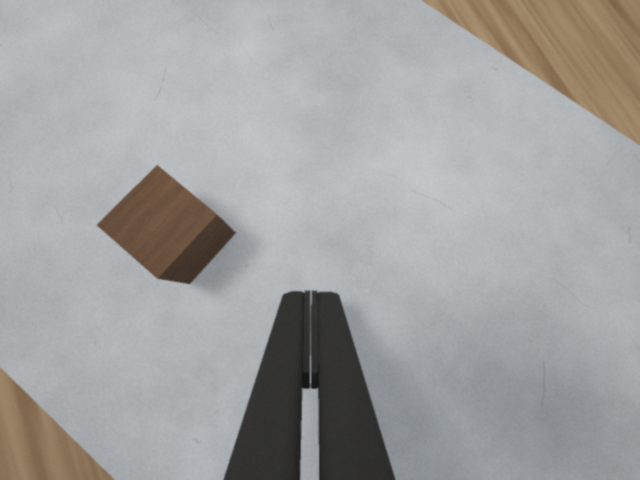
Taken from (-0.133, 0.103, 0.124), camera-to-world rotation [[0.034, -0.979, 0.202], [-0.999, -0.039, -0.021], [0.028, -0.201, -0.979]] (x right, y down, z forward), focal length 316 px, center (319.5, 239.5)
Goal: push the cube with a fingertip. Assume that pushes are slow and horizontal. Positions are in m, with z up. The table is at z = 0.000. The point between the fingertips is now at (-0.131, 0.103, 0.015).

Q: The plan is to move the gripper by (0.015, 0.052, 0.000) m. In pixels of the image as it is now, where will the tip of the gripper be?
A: (162, 249)

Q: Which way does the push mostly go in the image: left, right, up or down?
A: left

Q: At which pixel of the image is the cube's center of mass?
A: (174, 229)

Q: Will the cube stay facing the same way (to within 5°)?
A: No

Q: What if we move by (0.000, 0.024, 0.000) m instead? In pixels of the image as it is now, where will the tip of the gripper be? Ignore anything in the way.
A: (240, 296)
